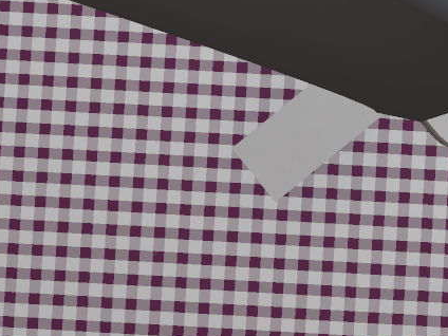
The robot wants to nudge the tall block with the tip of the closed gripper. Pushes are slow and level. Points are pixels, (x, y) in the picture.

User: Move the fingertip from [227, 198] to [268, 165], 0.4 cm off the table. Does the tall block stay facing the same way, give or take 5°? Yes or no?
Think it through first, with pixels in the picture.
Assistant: In the picture, it goes mostly right.
The center of mass is at [309, 130].
The push's line passes through the center of mass.
Pushing right, through the center of mass, slides it with almost no turn.
Answer: Yes
